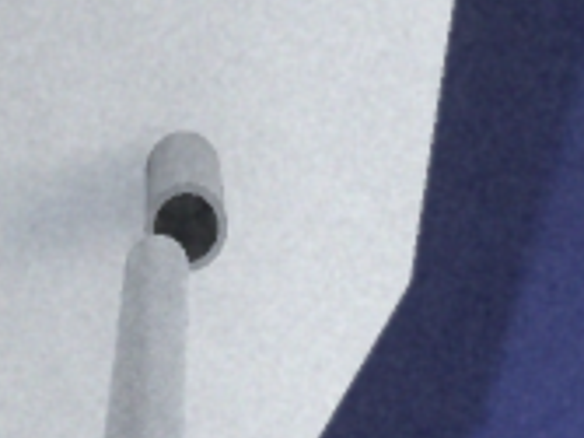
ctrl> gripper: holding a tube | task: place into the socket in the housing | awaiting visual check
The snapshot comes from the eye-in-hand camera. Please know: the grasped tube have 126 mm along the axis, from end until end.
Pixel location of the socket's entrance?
[185, 228]

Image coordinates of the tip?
[156, 269]

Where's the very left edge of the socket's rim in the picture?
[153, 230]

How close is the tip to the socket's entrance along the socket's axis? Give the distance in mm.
16 mm

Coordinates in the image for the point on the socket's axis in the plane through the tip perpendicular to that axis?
[188, 272]

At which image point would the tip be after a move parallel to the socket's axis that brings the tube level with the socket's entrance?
[156, 226]

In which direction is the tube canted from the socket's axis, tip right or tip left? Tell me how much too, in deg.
Right, 2°

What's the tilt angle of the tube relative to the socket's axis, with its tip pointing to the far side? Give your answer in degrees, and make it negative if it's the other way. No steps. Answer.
0

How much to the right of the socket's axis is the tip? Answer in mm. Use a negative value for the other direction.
-4

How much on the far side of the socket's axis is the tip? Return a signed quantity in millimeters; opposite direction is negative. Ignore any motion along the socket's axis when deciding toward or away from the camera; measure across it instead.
-1
